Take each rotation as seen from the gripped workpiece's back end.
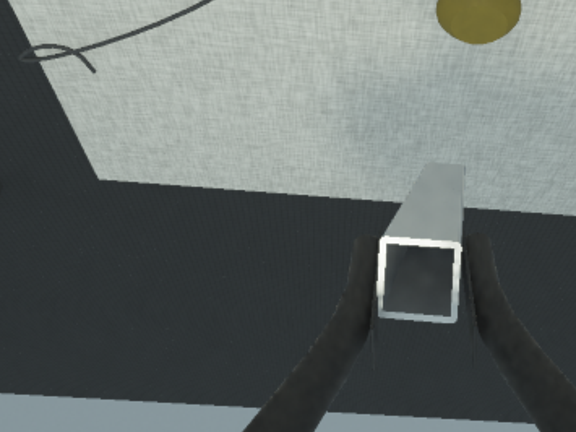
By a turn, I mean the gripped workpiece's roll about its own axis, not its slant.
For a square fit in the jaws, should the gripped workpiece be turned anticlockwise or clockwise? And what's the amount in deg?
Anticlockwise, 5°
